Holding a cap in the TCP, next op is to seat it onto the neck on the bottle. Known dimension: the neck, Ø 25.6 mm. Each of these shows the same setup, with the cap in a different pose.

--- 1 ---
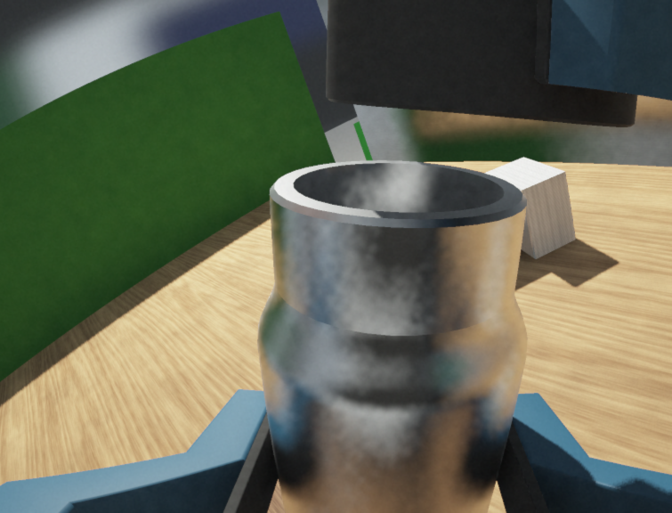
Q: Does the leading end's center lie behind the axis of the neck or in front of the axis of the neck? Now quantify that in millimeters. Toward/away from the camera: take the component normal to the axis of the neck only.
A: behind, 4.0 mm
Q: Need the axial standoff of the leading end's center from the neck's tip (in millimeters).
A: 8.0 mm

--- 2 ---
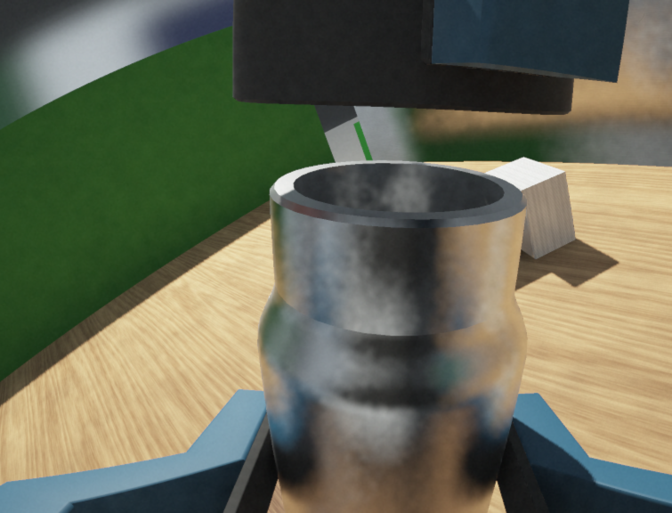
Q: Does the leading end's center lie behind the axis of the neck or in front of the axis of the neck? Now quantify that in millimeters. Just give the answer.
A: 0.0 mm
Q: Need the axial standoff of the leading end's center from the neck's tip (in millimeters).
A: 8.4 mm

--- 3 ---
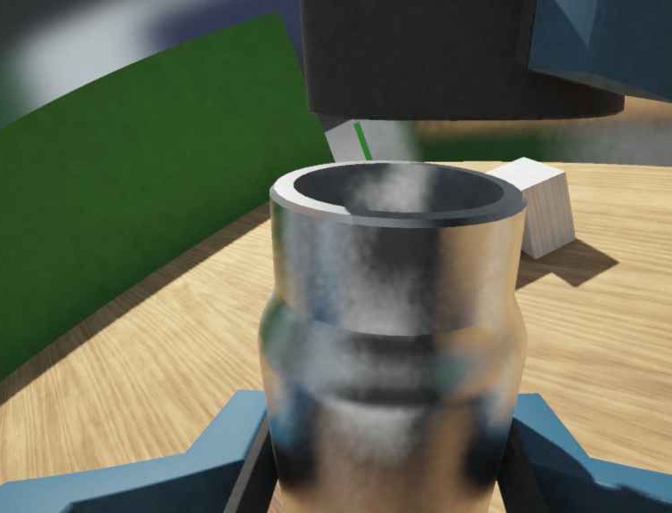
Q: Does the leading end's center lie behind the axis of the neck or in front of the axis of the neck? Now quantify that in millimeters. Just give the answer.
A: behind, 3.0 mm
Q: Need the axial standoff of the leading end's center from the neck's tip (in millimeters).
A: 8.3 mm

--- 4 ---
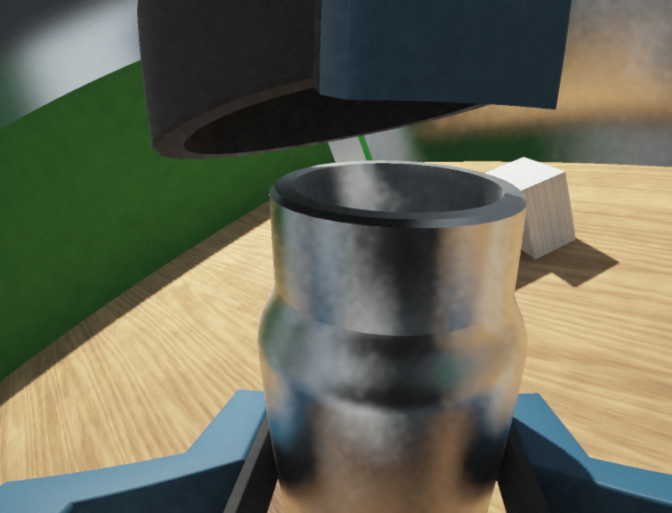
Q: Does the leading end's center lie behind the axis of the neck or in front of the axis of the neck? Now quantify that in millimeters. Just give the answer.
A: in front, 6.1 mm
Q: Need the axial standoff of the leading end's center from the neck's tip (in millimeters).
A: 6.8 mm

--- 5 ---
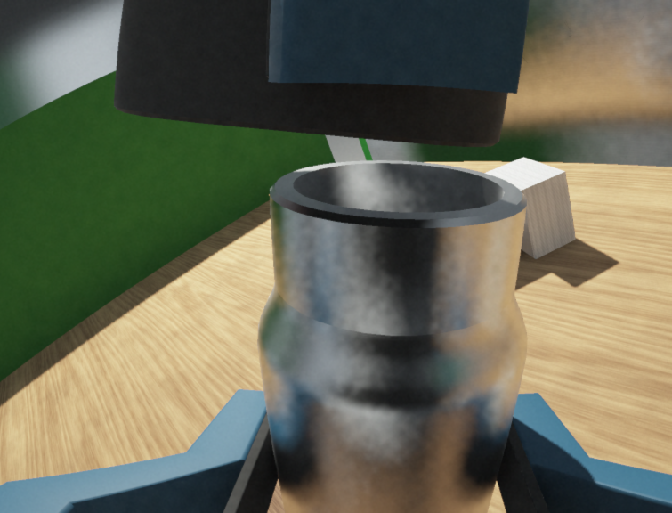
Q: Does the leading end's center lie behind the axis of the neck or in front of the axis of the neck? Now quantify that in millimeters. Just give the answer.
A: in front, 5.9 mm
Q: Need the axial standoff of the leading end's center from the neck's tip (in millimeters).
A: 7.2 mm

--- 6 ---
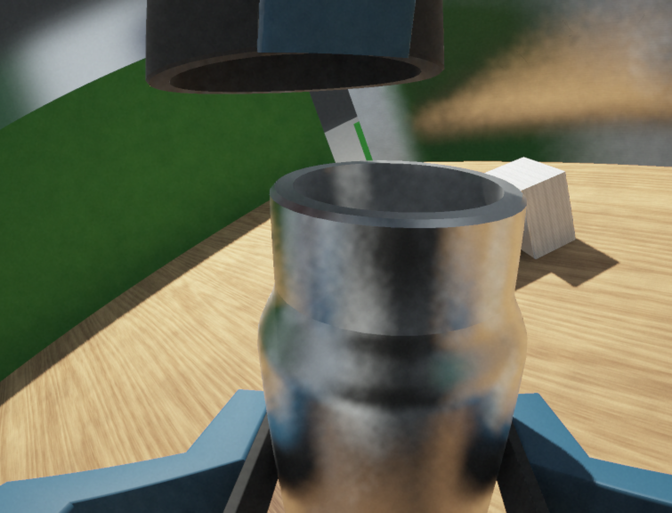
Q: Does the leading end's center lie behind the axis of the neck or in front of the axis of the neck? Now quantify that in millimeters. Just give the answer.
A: behind, 6.1 mm
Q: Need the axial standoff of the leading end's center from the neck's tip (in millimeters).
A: 10.4 mm

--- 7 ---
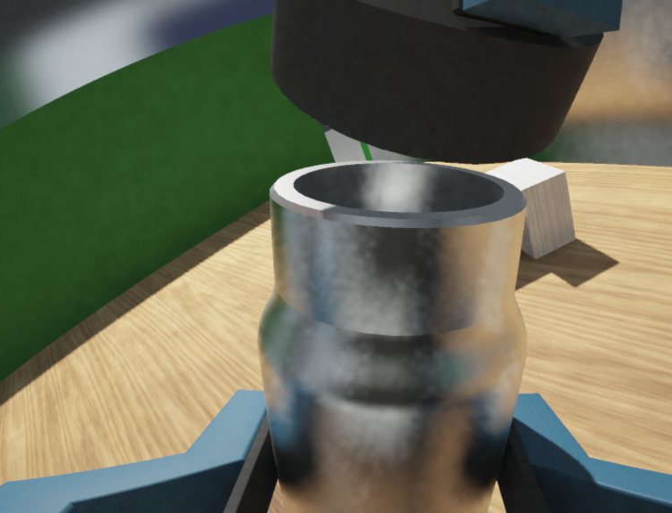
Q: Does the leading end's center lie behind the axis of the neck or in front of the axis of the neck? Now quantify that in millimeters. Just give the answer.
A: behind, 5.8 mm
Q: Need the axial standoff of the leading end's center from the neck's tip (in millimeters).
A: 11.0 mm

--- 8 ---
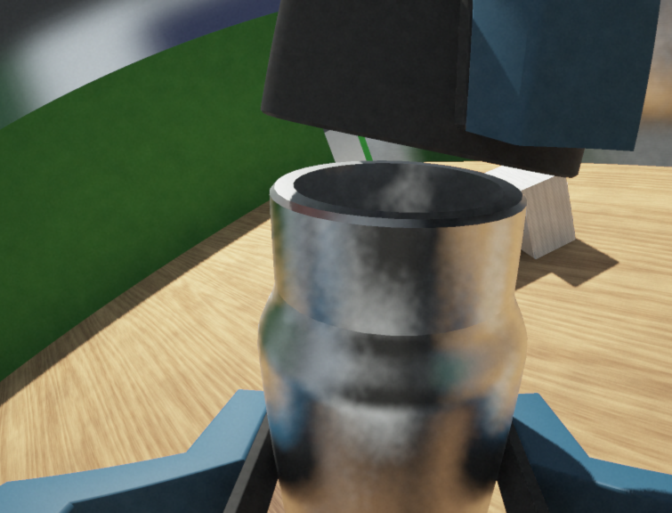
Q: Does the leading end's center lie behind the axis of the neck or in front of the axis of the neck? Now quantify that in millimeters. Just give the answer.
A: behind, 1.2 mm
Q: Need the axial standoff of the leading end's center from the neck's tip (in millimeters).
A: 4.5 mm
